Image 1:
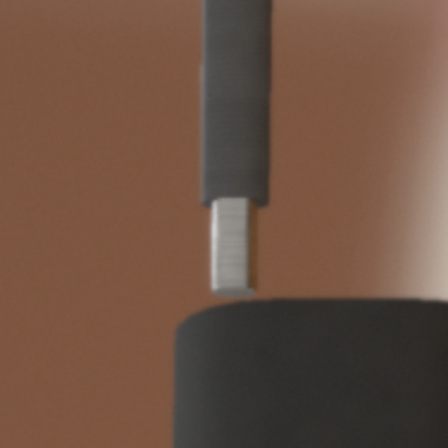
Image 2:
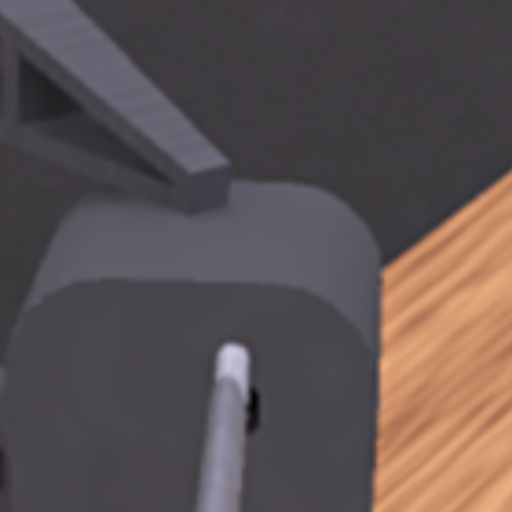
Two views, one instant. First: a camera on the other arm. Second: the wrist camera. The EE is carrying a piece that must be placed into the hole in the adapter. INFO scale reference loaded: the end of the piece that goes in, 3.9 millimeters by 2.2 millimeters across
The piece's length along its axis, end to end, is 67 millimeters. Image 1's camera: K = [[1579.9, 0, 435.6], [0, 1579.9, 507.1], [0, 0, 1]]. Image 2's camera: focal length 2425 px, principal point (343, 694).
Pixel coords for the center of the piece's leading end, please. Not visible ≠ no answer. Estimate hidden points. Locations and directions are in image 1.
(234, 292)

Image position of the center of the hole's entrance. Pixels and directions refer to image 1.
(309, 379)

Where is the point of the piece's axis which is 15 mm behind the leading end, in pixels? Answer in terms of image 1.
(235, 139)

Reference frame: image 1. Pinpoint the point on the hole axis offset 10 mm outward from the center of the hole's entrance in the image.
(308, 272)

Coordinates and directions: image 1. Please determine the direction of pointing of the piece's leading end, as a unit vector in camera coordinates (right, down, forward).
[0.03, 0.96, -0.29]

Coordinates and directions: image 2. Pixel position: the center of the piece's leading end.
(232, 369)

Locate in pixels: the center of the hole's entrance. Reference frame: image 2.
(244, 410)

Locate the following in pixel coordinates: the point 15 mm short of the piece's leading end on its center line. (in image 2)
(224, 451)

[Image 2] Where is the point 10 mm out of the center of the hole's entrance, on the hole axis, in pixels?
(234, 462)

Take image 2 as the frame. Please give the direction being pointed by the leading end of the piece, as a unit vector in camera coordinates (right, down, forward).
[0.00, -0.49, 0.87]

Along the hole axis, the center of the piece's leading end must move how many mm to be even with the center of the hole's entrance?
8.0 mm

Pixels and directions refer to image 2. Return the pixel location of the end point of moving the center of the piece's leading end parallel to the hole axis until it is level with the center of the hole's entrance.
(240, 330)

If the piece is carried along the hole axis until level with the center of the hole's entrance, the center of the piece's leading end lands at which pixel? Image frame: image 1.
(233, 379)

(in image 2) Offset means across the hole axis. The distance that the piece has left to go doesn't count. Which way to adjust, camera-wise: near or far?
Far.

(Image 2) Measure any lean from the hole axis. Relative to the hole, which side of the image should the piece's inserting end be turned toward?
Right

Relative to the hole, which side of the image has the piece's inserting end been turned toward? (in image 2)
Left

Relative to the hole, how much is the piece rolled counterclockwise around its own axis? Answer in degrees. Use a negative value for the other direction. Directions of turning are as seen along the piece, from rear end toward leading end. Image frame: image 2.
0

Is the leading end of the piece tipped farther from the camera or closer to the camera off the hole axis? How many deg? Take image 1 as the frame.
2° closer

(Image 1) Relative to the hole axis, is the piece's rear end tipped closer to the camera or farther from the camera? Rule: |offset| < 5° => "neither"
neither

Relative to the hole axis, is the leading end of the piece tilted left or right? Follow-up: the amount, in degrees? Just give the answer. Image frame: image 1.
0°

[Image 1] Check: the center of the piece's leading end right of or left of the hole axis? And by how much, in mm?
6.5 mm left

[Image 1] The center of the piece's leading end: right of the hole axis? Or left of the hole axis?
left
